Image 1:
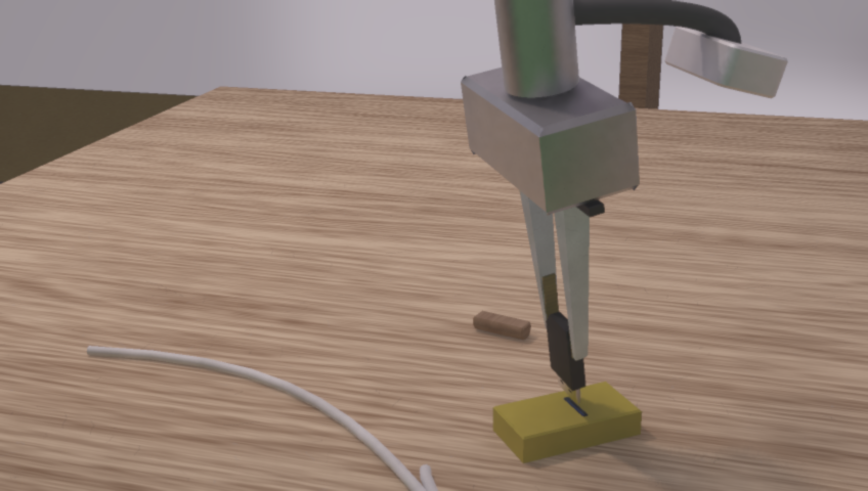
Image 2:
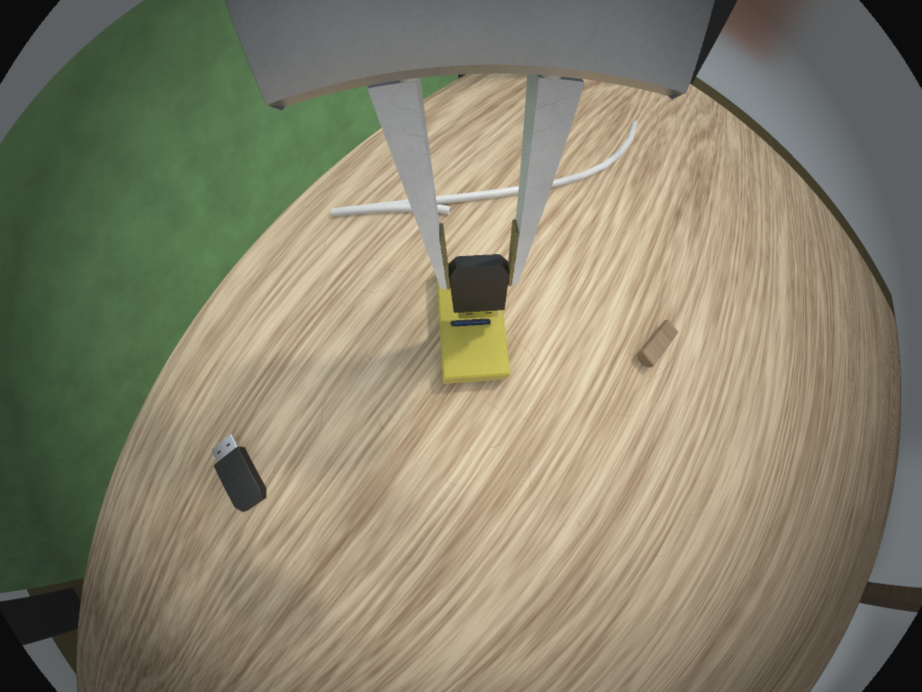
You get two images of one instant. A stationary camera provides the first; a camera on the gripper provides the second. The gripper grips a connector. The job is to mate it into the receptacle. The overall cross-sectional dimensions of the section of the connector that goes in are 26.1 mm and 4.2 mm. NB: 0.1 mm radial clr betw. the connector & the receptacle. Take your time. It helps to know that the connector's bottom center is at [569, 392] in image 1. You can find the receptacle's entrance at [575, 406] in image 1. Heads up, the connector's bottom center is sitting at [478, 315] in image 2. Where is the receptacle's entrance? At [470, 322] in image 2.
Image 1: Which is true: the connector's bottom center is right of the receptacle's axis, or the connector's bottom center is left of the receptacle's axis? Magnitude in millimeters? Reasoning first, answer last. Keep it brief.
Bottom at [569, 392], receptacle at [575, 406]
Gap along the axis ≈ 7.9 mm
Pushed straight in, it lands at [569, 403]
Its miss has a component of 6.4 px left
Scale that way ≈ 1.61 px/mm
Offset = 6.4 / 1.61 = 4.0 mm
So: Left, 4.0 mm

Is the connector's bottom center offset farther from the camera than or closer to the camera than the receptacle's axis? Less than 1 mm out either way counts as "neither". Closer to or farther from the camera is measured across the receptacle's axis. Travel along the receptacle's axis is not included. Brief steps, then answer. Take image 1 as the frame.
Image 1: bottom at [569, 392], receptacle at [575, 406]
Image 2: bottom at [478, 315], receptacle at [470, 322]
Let g be the gap along the axis, d the offset away from image 1's camera, and s the offset to the right in image 1
s ≈ -4.0 mm
In image 1 it looks 8.5 mm out along the axis: 0.87 g + 0.49 d = 8.5
In image 2 it looks 4.2 mm across the axis (right is positive): 0.96 d - 0.27 s = 4.2
Solving: g = 7.9 mm, d = 3.3 mm
So: Farther

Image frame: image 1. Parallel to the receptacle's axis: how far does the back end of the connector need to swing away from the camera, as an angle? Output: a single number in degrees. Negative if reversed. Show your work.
If it were straight, the connector would be seen about 61° from end-on
It's seen about 53° from end-on
Its back end leans 61 - 53 = 8° closer to the camera, so its bottom points farther from the camera
So: 8

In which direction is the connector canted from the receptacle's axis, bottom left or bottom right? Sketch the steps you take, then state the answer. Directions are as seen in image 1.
Bottom at [569, 392]
50 mm back along its center line: [563, 325]
If it were straight, that would be at [572, 320]
The difference has a component of 8.6 px left
At about 1.66 px/mm, that's 8.6 / 1.66 = 5.2 mm
Its back end leans asin(5.2 / 50) = 6° that way, so its bottom points right
So: Right
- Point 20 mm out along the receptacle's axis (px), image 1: [576, 378]
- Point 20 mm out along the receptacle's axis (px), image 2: [472, 310]
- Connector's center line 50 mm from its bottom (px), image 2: [478, 264]
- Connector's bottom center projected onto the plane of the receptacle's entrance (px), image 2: [477, 319]

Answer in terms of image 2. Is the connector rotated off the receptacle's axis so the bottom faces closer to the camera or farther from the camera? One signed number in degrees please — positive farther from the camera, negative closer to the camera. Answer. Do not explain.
-8

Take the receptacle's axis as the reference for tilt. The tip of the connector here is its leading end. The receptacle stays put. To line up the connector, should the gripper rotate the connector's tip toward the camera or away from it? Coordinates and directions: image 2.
Rotate the tip 8° away from the camera.
